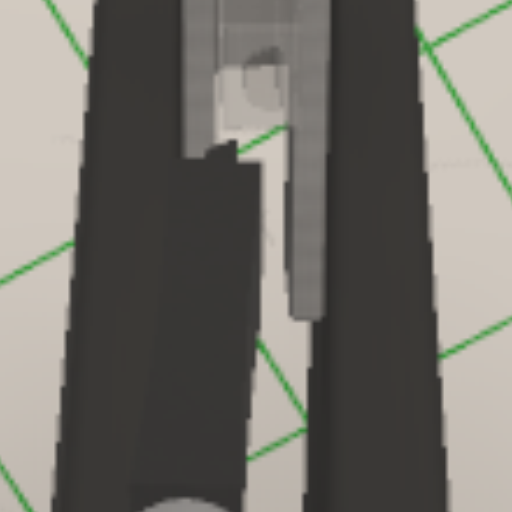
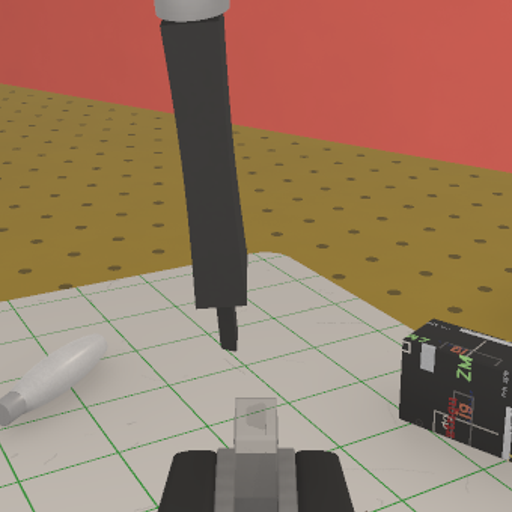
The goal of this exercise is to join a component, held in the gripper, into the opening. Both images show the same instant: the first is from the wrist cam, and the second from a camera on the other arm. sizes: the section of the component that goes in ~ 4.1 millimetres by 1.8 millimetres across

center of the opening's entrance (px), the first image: [262, 79]
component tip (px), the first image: [221, 168]
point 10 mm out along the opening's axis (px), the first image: [271, 160]
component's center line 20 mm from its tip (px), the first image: [204, 363]
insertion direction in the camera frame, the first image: [-0.01, -0.43, 0.90]
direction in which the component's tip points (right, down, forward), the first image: [0.07, -0.43, 0.90]
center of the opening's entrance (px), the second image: [256, 415]
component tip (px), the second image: [229, 341]
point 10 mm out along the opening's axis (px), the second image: [256, 343]
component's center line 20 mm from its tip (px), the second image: [211, 176]
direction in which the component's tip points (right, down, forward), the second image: [0.08, 0.91, 0.41]
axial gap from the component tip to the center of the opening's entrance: 10 mm
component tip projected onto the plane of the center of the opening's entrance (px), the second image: [230, 417]
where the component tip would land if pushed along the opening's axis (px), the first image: [215, 83]
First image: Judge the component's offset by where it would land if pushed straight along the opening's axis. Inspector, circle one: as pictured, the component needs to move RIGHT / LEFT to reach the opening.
Right
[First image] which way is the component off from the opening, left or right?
left
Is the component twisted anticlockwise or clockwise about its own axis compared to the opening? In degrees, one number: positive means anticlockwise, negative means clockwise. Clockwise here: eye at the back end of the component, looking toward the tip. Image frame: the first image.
0
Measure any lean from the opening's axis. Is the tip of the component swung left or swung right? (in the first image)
It's swung right.
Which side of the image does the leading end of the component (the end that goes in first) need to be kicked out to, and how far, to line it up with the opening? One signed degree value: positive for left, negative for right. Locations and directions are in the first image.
5°
